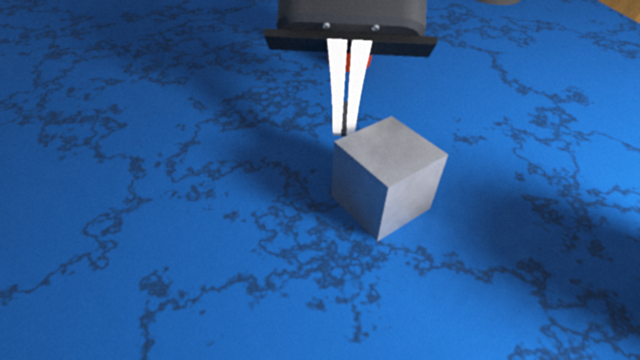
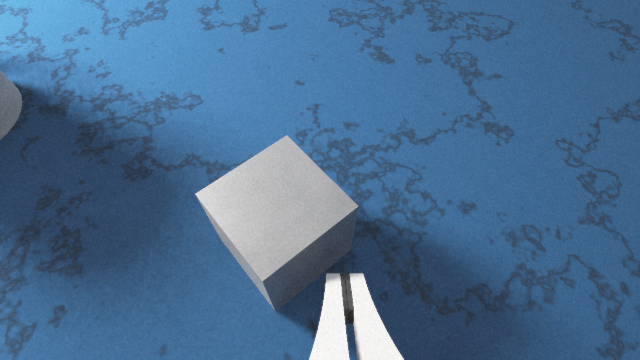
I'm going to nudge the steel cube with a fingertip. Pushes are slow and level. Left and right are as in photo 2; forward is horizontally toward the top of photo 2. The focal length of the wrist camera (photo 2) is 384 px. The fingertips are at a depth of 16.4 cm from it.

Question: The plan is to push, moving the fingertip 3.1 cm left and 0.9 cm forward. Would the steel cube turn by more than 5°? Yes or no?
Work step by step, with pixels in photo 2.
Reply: The push goes from [344, 279] to [274, 258].
In photo 2, it goes mostly left.
The center of mass is at [281, 224]. Projected to the push's height, it's at [279, 215].
The push's line passes below the center of mass.
Pushing left, below the center of mass, turns it clockwise.
Answer: Yes
